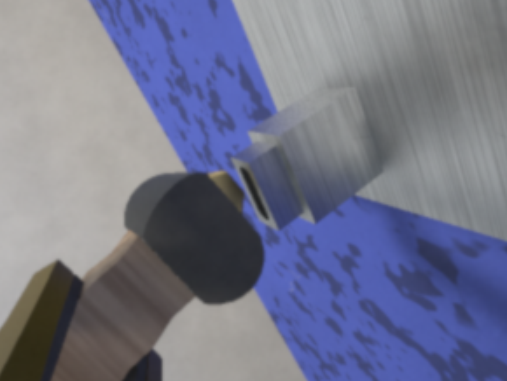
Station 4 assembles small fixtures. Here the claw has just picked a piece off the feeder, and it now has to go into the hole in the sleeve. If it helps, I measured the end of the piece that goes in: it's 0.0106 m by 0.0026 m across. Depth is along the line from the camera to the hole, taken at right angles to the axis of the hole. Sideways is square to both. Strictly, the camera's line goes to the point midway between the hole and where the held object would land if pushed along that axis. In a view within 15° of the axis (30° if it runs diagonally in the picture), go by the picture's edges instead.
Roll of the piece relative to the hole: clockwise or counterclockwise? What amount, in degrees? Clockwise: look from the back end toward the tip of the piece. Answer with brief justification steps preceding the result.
Across its tip, its midline runs from [224, 170] to [244, 193]
Matched to the hole, that would run from [226, 170] to [242, 192]
So it's rolled about 10° counterclockwise
Answer: 10° counterclockwise
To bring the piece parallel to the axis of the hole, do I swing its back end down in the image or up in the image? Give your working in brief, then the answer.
Tip at [234, 181]
30 mm back along its center line: [114, 313]
If it were straight, that would be at [88, 277]
The difference has a component of 43.6 px down in the image
At about 6.39 px/mm, that's 43.6 / 6.39 = 6.8 mm
Its back end leans asin(6.8 / 30) = 13° that way, so its tip points up in the image
Answer: up
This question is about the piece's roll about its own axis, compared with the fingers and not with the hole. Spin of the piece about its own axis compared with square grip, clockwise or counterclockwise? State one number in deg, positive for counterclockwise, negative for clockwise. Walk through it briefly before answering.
Across its tip, its midline runs from [224, 170] to [244, 193]
Square in the fingers, that would run from [226, 170] to [242, 192]
So it's rolled about 10° counterclockwise
Answer: 10
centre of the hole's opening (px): [254, 193]
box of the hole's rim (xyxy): [239, 166, 269, 220]
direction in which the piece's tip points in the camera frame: [0.67, -0.65, 0.35]
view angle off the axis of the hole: 70°
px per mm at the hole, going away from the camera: 1.9
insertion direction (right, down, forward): [0.82, -0.48, 0.31]
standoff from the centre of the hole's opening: 1.3 mm
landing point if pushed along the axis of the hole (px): [240, 178]
